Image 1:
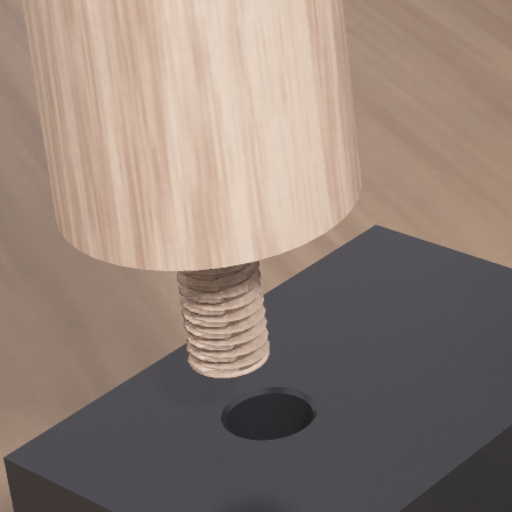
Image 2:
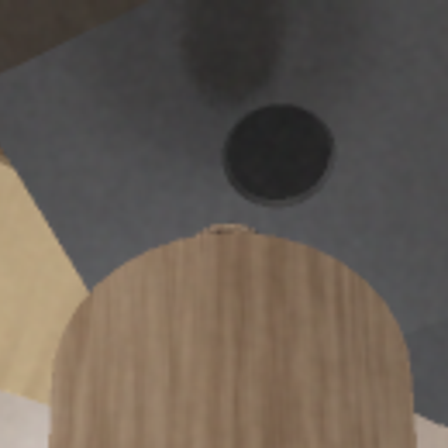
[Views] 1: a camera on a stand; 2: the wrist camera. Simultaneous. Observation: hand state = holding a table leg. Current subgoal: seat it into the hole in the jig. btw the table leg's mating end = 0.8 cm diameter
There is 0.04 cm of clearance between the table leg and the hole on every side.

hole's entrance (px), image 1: (269, 413)
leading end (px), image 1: (229, 358)
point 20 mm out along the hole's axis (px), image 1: (247, 236)
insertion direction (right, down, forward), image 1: [0.10, 0.88, 0.46]
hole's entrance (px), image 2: (279, 156)
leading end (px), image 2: (227, 263)
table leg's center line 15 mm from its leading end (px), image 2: (230, 374)
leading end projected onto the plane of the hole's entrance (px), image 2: (226, 196)
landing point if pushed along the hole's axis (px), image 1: (240, 443)

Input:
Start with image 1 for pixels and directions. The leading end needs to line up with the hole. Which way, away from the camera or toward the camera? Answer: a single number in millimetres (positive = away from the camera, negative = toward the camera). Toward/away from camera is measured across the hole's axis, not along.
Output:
+4.8

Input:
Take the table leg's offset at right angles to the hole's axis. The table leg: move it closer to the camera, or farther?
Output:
Farther
